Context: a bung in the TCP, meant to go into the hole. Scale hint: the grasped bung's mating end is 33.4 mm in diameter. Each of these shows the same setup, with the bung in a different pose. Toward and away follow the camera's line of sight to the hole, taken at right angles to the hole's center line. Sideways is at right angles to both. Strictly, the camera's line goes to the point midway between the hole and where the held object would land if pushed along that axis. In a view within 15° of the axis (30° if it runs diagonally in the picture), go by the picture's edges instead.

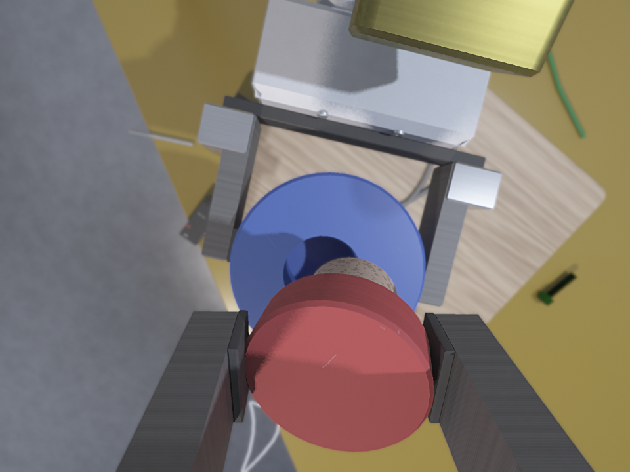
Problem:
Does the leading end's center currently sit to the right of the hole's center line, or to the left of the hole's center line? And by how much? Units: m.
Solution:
right, 0.0083 m

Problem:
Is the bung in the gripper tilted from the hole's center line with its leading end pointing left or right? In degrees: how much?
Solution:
right, 14.1°

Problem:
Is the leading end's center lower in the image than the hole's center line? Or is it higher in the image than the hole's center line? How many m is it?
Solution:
higher, 0.0003 m

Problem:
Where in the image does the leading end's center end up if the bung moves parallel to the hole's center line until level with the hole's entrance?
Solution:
(341, 274)

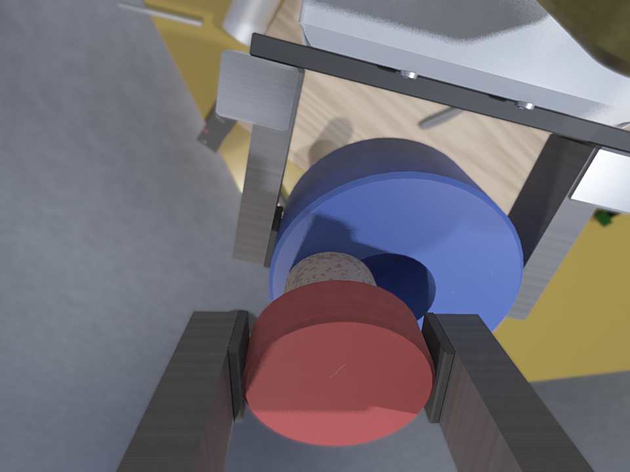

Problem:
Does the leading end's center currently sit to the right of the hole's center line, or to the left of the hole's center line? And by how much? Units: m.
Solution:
left, 0.0185 m

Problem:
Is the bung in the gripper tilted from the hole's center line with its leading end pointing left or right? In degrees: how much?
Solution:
left, 2.9°

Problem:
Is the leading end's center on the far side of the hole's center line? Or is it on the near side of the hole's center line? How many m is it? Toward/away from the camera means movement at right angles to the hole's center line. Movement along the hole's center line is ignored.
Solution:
near side, 0.0054 m

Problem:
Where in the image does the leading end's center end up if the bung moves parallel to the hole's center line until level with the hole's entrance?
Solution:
(329, 288)

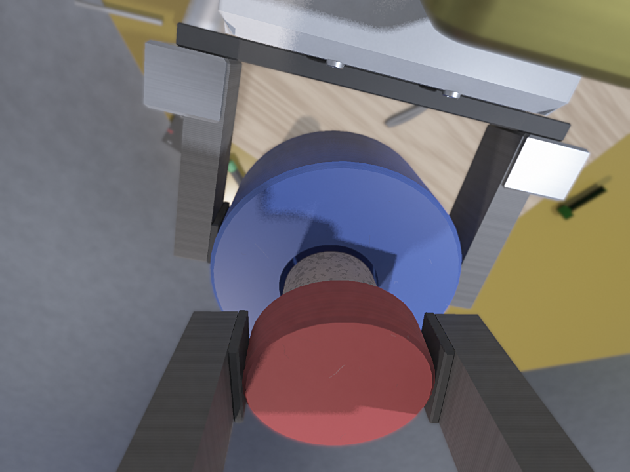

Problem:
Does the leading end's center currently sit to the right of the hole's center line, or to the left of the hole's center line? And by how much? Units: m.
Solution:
right, 0.0002 m

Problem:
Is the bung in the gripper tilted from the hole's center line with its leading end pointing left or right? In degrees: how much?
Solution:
0.0°

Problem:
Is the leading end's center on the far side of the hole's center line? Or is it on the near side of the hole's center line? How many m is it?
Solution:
far side, 0.0001 m

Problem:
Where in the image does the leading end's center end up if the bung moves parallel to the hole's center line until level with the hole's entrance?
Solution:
(329, 287)

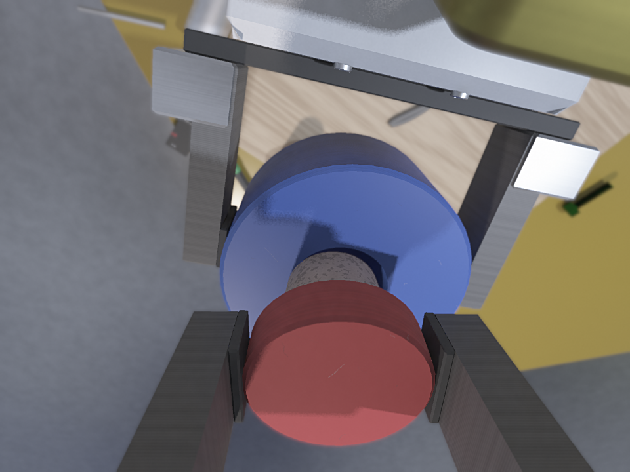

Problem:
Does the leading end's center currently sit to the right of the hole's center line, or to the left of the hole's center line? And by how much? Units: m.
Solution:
left, 0.0021 m

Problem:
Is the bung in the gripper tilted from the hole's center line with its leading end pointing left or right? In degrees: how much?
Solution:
right, 1.4°

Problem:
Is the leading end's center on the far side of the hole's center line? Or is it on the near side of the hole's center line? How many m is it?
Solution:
near side, 0.0008 m

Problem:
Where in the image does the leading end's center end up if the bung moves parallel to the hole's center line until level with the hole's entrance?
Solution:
(331, 288)

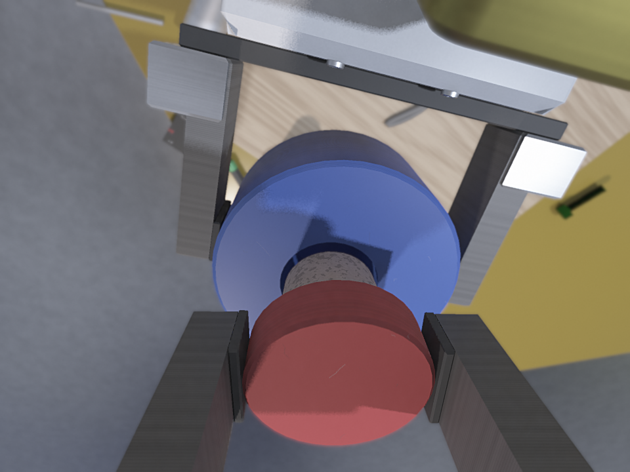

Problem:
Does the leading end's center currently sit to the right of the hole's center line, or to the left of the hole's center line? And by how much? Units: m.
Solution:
0.0000 m

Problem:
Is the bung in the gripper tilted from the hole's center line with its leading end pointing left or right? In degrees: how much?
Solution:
0.0°

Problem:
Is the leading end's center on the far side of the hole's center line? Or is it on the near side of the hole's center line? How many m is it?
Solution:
0.0000 m

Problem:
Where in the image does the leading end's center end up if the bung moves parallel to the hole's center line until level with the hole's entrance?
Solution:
(328, 284)

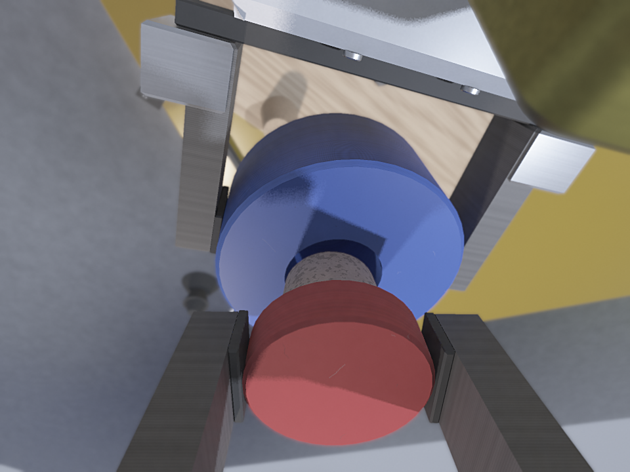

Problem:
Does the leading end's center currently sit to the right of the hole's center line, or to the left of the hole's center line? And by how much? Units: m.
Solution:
left, 0.0021 m

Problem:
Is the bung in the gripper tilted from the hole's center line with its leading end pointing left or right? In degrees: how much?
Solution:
right, 1.8°

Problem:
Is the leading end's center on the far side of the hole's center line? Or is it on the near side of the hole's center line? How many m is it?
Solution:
far side, 0.0011 m

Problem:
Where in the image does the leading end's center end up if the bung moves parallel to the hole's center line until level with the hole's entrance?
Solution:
(328, 280)

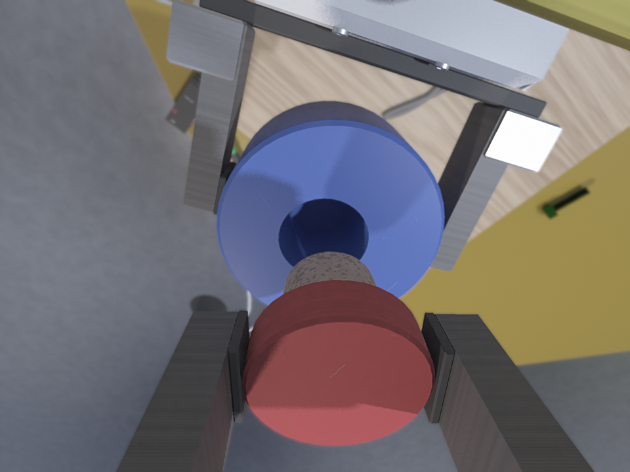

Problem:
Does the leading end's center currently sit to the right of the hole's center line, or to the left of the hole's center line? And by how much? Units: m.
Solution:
right, 0.0007 m

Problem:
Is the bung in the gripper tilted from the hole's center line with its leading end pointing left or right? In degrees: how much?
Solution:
left, 0.4°

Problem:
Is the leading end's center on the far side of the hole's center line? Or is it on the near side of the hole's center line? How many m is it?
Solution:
far side, 0.0081 m

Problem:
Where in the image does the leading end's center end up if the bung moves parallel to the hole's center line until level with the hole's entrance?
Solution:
(326, 257)

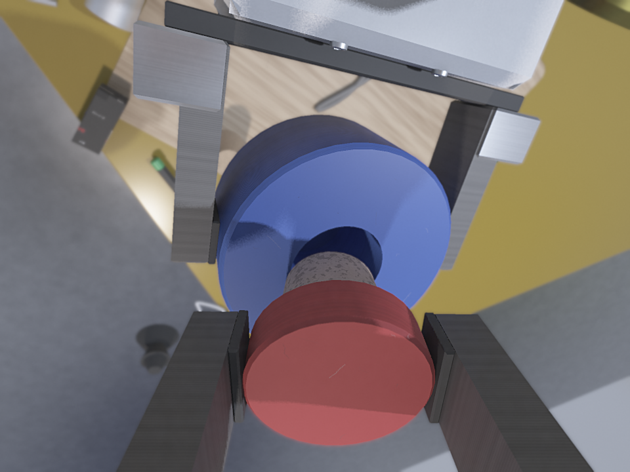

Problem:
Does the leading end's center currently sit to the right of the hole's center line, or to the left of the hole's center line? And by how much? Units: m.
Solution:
left, 0.0059 m

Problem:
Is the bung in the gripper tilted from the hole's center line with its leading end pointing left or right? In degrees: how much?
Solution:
right, 13.3°

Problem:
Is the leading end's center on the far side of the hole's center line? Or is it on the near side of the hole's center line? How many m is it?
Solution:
far side, 0.0017 m

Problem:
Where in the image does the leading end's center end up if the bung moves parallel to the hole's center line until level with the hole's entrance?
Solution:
(324, 280)
